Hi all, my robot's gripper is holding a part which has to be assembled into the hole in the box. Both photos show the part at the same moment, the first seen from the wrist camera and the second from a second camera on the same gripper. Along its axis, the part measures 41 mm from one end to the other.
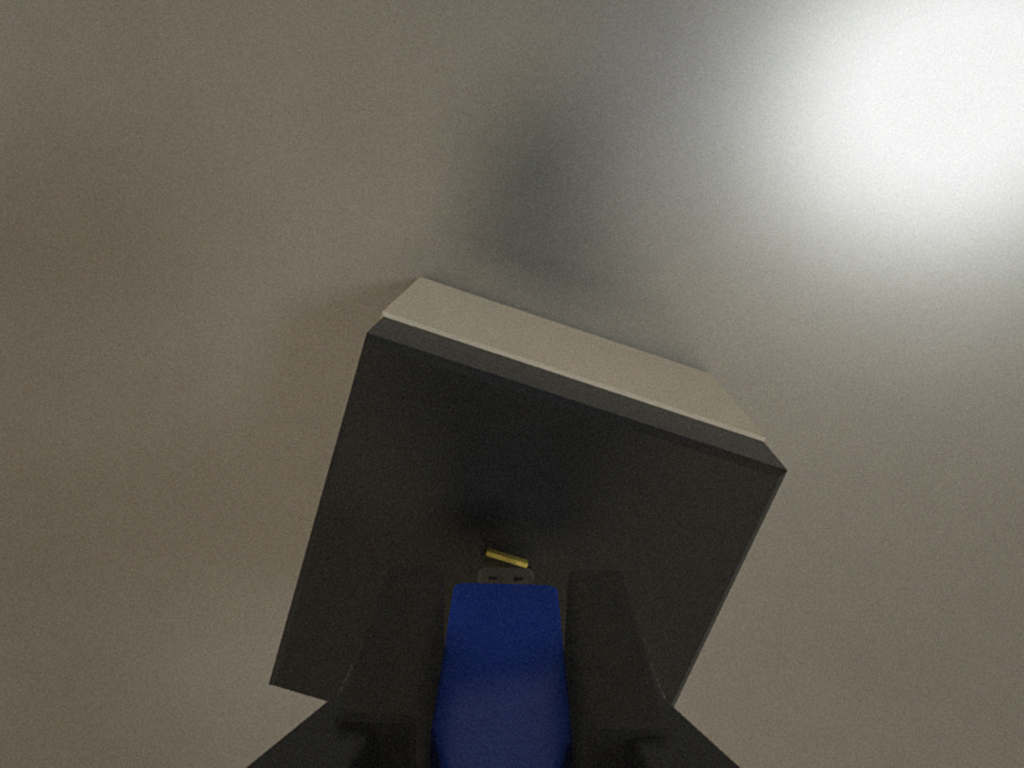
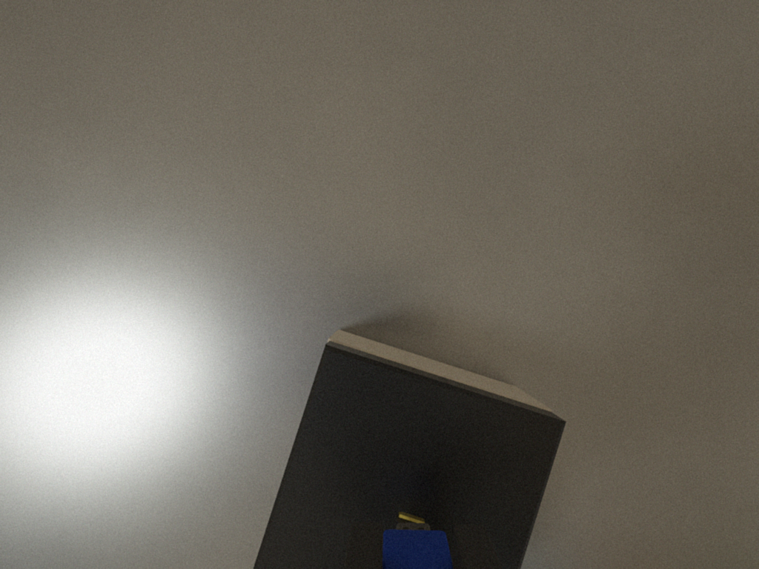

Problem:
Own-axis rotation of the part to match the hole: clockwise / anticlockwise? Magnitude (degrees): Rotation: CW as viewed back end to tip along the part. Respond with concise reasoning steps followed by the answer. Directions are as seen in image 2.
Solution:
Across its tip, its midline runs from [396, 527] to [429, 527]
Matched to the hole, that would run from [397, 522] to [428, 532]
So it's rolled about 17° anticlockwise
Final answer: 17° clockwise
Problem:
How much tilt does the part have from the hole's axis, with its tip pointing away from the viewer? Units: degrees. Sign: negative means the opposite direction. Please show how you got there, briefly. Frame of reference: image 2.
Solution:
If it were straight, the part would be seen about 23° from end-on
It's seen about 24° from end-on
Its back end leans 24 - 23 = 1° away from the viewer, so its tip points toward the viewer
Final answer: -1
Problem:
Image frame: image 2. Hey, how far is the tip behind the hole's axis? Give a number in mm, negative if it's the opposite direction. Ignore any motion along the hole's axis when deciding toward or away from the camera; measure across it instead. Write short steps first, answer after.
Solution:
Image 2: tip at [413, 527], hole at [412, 521]
Image 1: tip at [506, 574], hole at [506, 562]
Let g be the gap along the axis, d the offset away from image 2's camera, and s the offset to the right in image 2
s ≈ 0.0 mm
In image 2 it looks 1.5 mm out along the axis: 0.39 g + 0.92 d = 1.5
In image 1 it looks 1.7 mm out along the axis: 0.5 g - 0.84 d + 0.19 s = 1.7
Solving: g = 3.6 mm, d = 0.1 mm
Final answer: 0.1
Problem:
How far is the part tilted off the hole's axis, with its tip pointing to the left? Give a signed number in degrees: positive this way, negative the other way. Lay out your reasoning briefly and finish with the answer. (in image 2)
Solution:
Tip at [413, 527]
10 mm back along its center line: [414, 547]
If it were straight, that would be at [416, 546]
The difference has a component of 1.3 px to the left
At about 4.41 px/mm, that's 1.3 / 4.41 = 0.3 mm
Its back end leans asin(0.3 / 10) = 2° that way, so its tip points to the right
Final answer: -2
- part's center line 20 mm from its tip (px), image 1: [503, 658]
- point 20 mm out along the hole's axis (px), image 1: [500, 643]
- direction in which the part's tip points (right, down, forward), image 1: [0.01, -0.26, 0.96]
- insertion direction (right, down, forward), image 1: [0.03, -0.28, 0.96]
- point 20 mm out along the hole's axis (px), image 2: [418, 559]
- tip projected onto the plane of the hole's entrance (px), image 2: [412, 521]
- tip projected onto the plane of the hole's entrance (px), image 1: [506, 561]
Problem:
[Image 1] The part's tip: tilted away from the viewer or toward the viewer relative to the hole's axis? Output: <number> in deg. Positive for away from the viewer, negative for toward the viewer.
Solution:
1
